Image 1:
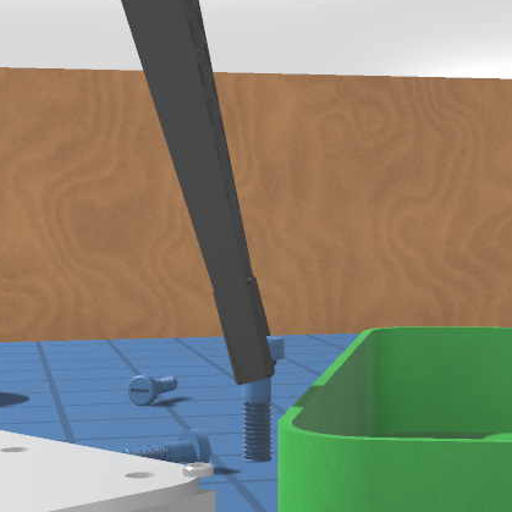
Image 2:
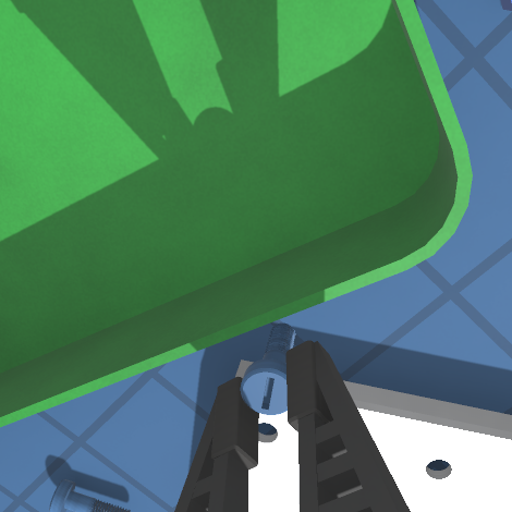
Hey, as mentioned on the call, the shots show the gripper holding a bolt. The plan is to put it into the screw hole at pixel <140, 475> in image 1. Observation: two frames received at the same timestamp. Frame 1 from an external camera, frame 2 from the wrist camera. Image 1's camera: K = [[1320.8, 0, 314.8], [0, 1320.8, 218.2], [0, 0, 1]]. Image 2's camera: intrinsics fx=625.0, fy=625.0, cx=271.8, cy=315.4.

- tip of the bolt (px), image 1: [257, 460]
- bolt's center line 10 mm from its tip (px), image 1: [256, 410]
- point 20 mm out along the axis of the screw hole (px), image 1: [140, 384]
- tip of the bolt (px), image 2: [283, 333]
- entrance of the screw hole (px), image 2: [265, 433]
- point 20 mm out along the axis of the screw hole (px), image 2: [253, 484]
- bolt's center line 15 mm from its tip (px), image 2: [274, 367]
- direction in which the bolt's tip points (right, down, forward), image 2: [0.14, -0.46, 0.88]
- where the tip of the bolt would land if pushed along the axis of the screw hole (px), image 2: [287, 317]
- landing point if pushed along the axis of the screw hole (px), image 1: [257, 498]
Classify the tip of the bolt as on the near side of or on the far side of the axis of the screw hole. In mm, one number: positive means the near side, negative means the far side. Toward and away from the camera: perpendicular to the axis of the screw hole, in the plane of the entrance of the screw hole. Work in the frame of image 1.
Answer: +27.1
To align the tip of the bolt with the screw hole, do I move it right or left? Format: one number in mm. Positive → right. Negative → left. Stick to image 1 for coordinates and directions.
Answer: -24.4
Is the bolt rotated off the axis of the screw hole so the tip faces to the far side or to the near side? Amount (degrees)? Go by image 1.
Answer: 0°
